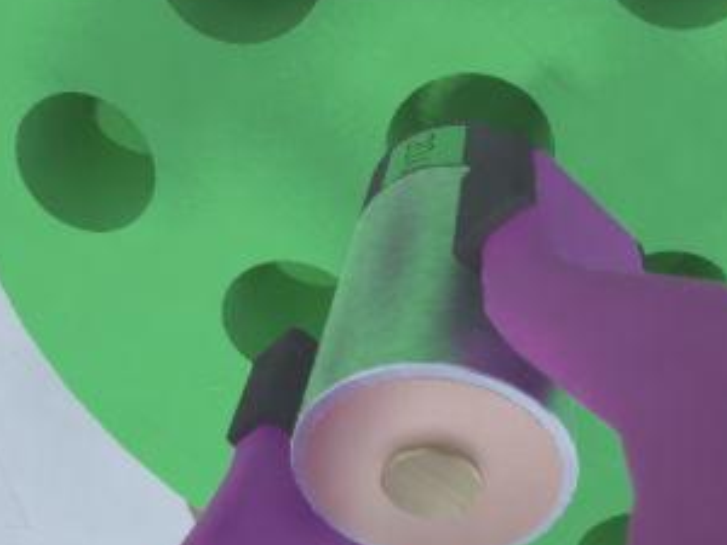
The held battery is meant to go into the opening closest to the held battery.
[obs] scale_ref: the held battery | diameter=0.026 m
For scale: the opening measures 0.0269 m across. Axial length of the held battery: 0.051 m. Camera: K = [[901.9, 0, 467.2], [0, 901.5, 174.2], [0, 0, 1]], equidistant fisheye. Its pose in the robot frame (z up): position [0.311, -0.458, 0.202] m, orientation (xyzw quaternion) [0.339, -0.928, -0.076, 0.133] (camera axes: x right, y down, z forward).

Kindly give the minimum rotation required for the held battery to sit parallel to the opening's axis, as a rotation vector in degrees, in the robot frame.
[1, -2, 1]
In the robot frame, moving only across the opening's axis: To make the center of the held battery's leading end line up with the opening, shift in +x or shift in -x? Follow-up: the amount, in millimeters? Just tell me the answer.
2 mm -x
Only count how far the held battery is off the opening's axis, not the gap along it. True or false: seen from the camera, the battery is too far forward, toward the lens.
True
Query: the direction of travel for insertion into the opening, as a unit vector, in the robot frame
[0.00, -0.31, -0.95]
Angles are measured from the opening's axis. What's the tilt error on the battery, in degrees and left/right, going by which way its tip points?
2° right
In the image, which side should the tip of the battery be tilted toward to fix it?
Left
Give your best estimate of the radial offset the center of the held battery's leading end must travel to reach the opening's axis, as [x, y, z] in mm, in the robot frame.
[-1.8, 1.0, -0.3]
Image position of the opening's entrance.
(469, 152)
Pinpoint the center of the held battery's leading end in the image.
(462, 208)
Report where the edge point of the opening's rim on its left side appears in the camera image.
(384, 148)
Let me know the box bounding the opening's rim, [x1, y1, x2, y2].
[384, 73, 553, 225]
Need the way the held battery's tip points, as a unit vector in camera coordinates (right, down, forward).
[0.05, -0.45, 0.89]
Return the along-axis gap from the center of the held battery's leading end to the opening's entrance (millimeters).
21
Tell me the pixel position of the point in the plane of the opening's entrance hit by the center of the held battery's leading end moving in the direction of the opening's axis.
(465, 140)
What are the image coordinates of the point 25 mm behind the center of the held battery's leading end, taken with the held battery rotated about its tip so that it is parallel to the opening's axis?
(457, 317)
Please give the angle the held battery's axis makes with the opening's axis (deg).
2
